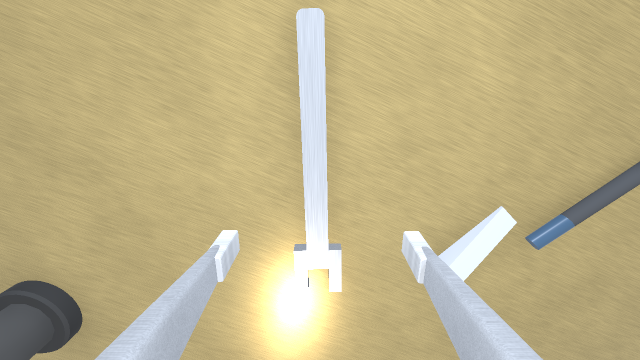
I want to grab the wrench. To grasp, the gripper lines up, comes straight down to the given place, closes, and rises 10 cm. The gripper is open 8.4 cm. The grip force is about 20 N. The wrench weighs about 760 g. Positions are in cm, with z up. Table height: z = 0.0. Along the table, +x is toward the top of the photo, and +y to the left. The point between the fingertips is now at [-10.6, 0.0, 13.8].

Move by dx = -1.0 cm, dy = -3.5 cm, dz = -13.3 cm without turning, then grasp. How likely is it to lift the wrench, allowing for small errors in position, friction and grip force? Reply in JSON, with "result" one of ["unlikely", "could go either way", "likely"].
{"result": "unlikely"}
